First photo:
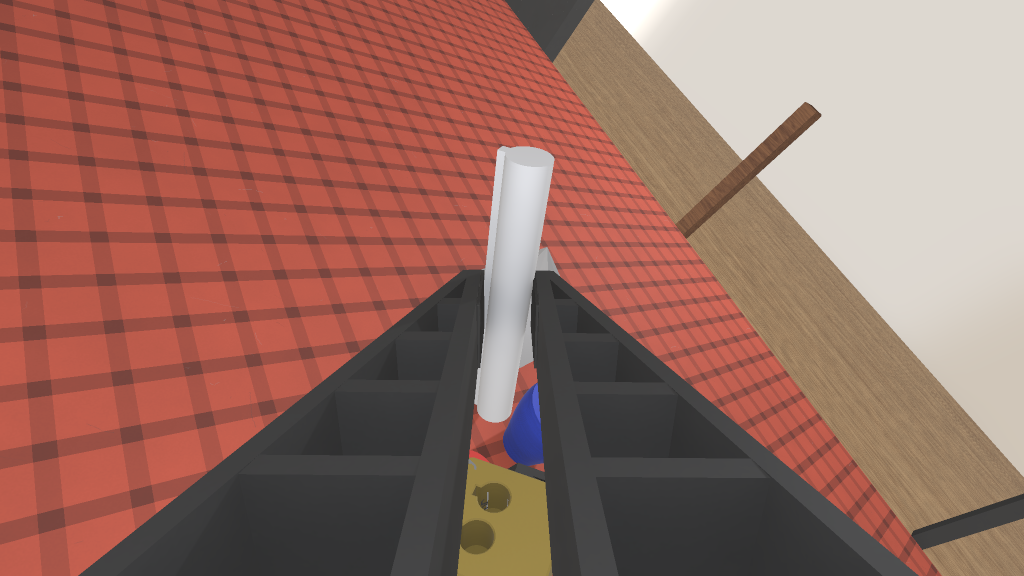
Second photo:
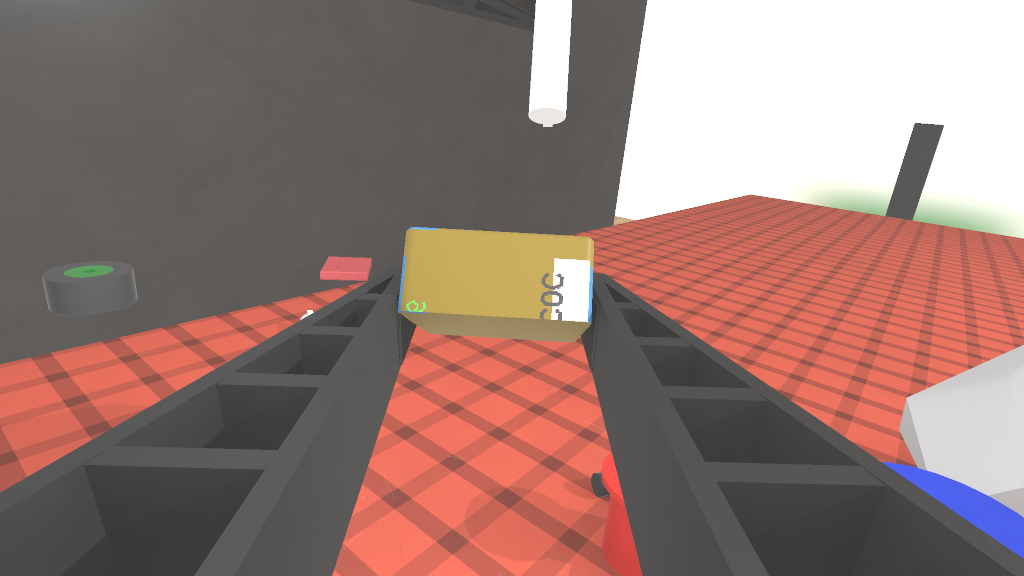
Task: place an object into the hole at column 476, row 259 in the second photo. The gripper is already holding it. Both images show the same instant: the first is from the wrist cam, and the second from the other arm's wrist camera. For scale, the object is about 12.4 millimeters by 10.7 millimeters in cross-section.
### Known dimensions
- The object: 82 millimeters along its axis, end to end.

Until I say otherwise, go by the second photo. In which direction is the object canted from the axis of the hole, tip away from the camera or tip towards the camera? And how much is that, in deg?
away, 4°
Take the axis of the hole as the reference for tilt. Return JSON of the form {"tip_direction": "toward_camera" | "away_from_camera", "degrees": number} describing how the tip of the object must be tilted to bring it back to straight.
{"tip_direction": "toward_camera", "degrees": 4}
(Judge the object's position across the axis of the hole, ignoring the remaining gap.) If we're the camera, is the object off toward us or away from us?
away from us
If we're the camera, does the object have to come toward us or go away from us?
toward us
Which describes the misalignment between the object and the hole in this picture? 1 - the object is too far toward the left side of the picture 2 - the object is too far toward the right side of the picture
2
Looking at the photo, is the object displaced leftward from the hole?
No
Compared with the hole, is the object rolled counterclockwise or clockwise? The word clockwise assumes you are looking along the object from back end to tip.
clockwise
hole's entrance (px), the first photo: (476, 535)
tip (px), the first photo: (494, 408)
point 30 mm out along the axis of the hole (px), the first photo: (477, 481)
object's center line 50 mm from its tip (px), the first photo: (512, 277)
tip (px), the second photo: (547, 116)
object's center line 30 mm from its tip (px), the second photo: (552, 19)
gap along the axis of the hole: 43.7 mm
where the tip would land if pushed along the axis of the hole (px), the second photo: (538, 264)
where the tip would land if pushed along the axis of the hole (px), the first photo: (491, 492)
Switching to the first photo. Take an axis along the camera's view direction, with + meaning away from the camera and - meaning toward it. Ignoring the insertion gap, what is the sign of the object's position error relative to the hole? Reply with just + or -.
+
